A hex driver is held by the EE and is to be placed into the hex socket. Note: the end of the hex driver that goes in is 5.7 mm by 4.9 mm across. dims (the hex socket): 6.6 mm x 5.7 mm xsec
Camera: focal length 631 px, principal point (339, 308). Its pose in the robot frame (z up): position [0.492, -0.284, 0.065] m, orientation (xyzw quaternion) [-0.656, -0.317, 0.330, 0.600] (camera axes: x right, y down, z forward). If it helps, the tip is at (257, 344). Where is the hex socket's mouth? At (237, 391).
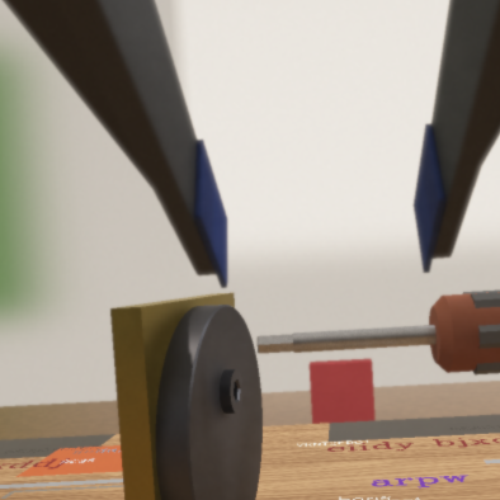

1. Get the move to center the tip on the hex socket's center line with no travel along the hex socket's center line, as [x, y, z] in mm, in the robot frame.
[-13.3, 12.2, -16.4]
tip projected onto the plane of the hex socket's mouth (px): (215, 346)
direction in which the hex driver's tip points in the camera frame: [-1.00, 0.06, -0.04]
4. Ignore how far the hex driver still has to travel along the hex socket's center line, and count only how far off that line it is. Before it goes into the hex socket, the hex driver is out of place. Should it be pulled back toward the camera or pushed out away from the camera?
Pushed out
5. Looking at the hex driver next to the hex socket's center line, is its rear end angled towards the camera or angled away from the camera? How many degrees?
away, 9°
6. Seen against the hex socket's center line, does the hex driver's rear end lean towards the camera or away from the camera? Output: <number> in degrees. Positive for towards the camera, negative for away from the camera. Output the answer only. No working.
-9
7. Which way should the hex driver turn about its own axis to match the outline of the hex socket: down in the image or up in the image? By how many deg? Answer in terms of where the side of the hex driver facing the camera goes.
Hard to tell from this view: probably between 7° up and 22° down. A closer look or another angle would help.
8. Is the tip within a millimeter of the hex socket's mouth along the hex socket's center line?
no
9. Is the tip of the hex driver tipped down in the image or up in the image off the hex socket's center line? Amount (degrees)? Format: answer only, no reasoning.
down, 2°
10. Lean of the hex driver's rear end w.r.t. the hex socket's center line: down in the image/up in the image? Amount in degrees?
up, 2°
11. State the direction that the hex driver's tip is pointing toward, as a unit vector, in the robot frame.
[-0.54, -0.84, 0.00]
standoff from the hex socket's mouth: 12.3 mm
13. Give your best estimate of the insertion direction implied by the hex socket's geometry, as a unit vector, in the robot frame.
[-0.68, -0.74, 0.00]
